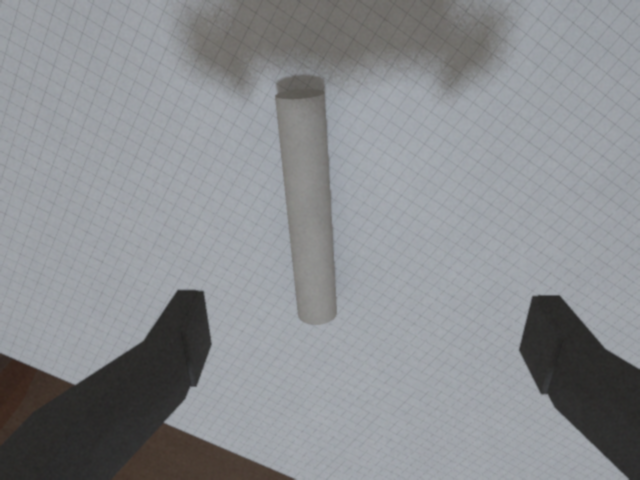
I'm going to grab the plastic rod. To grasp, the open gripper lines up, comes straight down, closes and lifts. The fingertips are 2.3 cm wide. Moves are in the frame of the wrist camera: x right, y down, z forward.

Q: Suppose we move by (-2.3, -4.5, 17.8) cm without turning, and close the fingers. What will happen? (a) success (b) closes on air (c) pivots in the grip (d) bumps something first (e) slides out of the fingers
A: a
